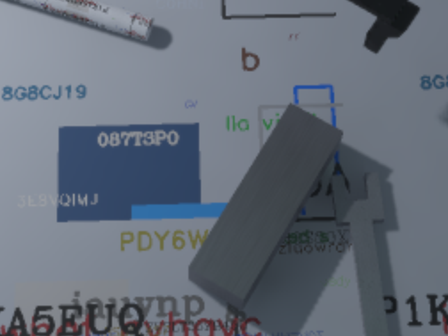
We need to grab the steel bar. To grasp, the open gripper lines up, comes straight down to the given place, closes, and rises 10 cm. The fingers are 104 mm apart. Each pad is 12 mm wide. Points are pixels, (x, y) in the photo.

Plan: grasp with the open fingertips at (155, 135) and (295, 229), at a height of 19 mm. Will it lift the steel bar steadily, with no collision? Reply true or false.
true
